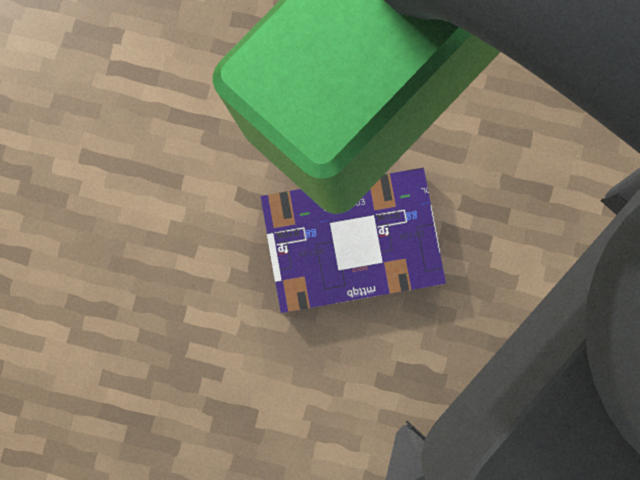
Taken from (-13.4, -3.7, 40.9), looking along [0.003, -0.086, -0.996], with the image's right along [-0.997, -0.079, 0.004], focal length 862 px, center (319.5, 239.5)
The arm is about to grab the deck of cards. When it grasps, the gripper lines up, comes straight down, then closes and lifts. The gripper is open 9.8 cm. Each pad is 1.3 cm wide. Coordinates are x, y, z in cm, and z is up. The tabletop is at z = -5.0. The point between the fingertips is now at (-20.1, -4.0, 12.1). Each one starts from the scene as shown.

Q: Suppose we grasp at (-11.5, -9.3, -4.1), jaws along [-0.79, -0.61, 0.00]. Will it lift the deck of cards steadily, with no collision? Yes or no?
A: No

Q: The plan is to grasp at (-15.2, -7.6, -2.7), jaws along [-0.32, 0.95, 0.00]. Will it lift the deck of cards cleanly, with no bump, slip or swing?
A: No.

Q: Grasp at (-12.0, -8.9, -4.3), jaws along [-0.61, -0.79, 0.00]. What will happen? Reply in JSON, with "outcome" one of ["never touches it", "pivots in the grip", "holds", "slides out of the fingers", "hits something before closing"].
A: {"outcome": "slides out of the fingers"}

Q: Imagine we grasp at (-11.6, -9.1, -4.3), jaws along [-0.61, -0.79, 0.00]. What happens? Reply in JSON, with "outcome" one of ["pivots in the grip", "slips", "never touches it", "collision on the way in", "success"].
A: {"outcome": "slips"}

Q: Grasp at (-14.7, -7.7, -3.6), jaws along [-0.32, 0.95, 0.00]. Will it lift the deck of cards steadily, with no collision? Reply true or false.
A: true
